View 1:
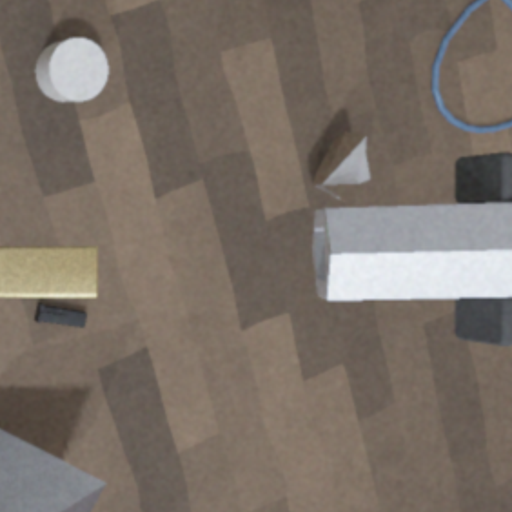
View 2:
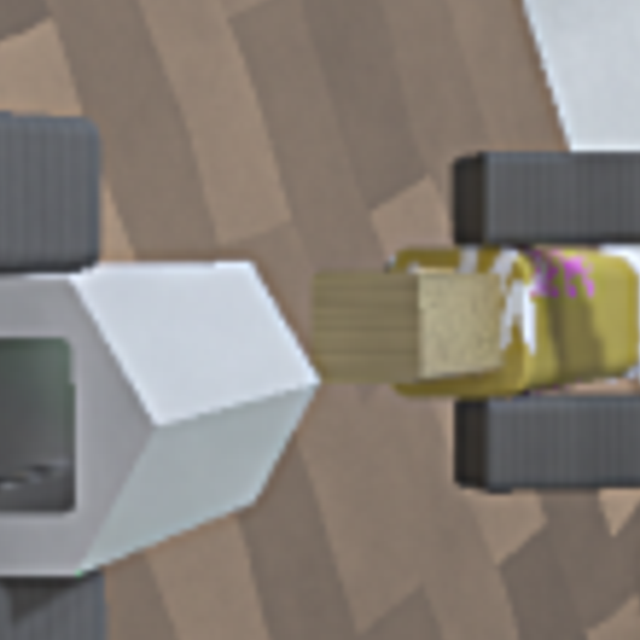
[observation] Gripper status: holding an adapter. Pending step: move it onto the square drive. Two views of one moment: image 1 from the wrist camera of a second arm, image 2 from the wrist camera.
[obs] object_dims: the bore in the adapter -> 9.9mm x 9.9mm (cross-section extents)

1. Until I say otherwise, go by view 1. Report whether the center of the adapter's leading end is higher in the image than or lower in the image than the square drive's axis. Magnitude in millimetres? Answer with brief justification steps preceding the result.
Leading end at (320, 253), square drive at (97, 270)
Gap along the axis ≈ 42.0 mm
Pushed straight on, it lands at (97, 253)
Its miss has a component of 17.6 px toward the top of the picture
Scale that way ≈ 5.26 px/mm
Offset = 17.6 / 5.26 = 3.3 mm
So: 3.3 mm higher
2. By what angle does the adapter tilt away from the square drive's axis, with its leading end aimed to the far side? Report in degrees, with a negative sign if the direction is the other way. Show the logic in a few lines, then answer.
If it were straight, the adapter would be seen about 103° from end-on
It's seen about 100° from end-on
Its rear end leans 103 - 100 = 3° to the near side, so its leading end points to the far side
So: 3
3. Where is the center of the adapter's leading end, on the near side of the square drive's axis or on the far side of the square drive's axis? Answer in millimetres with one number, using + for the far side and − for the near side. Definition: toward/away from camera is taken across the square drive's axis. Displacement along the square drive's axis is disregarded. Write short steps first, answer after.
View 1: leading end at (320, 253), square drive at (97, 270)
View 2: leading end at (185, 382), square drive at (366, 327)
Let g be the gap along the axis, d the offset away from view 1's camera, and s the offset downward in view 1
s ≈ -3.3 mm
In view 1 it looks 42.0 mm out along the axis: 1.0 g + 0.03 d = 42.0
In view 2 it looks 12.7 mm out along the axis: 0.26 g + 0.96 d - 0.07 s = 12.7
Solving: g = 42.0 mm, d = 1.6 mm
So: 1.6
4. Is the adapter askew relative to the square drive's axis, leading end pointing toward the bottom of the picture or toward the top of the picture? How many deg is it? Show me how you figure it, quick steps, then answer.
Leading end at (320, 253)
30 mm back along its center line: (487, 249)
If it were straight, that would be at (484, 253)
The difference has a component of 4.3 px toward the top of the picture
At about 5.42 px/mm, that's 4.3 / 5.42 = 0.8 mm
Its rear end leans asin(0.8 / 30) = 2° that way, so its leading end points toward the bottom of the picture
So: 2° down
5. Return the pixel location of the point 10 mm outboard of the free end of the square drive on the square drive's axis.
(150, 271)
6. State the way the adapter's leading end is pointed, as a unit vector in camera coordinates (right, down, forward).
[-0.99, 0.03, 0.12]
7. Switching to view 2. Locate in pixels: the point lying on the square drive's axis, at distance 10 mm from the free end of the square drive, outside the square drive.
(333, 329)
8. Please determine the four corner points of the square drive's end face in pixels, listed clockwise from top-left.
(311, 271), (419, 270), (421, 383), (312, 383)
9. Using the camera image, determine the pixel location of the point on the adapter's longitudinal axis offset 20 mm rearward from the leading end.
(98, 402)
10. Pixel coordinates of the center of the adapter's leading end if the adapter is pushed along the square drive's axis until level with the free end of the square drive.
(347, 366)
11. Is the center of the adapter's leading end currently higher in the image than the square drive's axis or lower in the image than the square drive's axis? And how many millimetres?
3.2 mm lower
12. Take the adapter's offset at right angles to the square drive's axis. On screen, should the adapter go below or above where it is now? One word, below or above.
above
